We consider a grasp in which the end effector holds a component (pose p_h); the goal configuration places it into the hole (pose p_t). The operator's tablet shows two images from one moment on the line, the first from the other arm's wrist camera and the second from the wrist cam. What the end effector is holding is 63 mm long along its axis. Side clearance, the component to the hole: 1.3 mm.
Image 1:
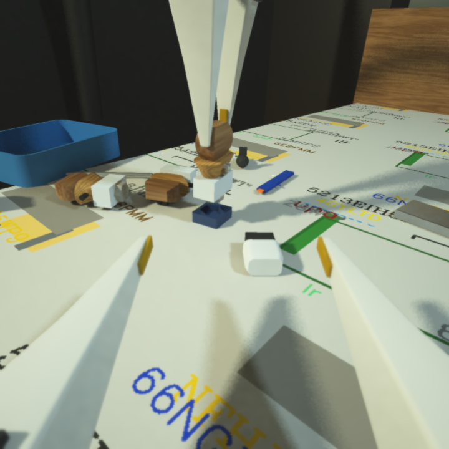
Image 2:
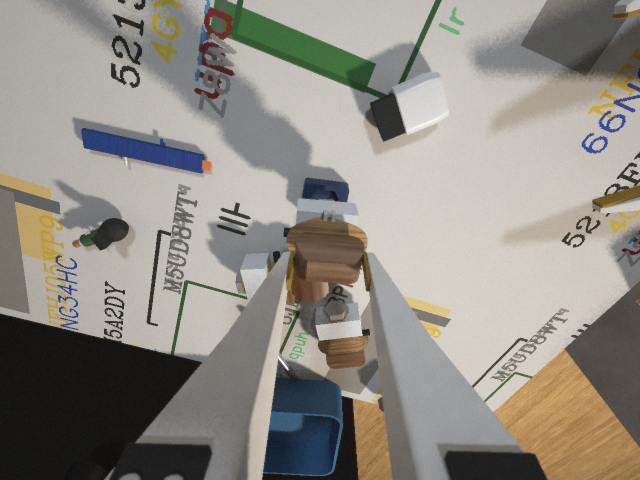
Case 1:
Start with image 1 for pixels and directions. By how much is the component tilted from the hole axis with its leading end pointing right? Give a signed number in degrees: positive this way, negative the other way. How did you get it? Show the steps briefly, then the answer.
Leading end at x=213, y=198
50 mm back along its center line: x=214, y=140
If it were straight, that would be at x=214, y=139
The difference has a component of 0.4 px right
At about 1.3 px/mm, that's 0.4 / 1.3 = 0.3 mm
Its rear end leans asin(0.3 / 50) = 0° that way
=> 0

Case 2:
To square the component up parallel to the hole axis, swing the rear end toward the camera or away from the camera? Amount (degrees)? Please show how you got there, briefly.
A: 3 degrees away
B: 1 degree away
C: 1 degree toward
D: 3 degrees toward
If it were straight, the component would be seen about 66° from end-on
It's seen about 63° from end-on
Its rear end leans 66 - 63 = 3° toward the camera, so its leading end points away from the camera
=> A

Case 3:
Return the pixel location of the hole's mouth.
x=212, y=209

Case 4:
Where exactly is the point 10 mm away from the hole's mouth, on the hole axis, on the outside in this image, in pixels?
x=212, y=198

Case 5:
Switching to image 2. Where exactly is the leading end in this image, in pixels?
x=324, y=211

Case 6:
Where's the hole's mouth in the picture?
x=324, y=204

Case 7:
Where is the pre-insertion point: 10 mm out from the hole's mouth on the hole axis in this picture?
x=324, y=211

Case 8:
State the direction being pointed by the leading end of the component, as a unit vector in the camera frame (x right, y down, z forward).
[-0.02, -0.50, 0.86]

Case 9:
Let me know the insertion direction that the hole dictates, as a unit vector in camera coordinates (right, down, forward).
[0.02, -0.52, 0.85]

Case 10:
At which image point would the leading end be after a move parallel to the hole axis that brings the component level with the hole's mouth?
x=324, y=203

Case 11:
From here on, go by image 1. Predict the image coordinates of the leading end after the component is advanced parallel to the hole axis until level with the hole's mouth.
x=212, y=209
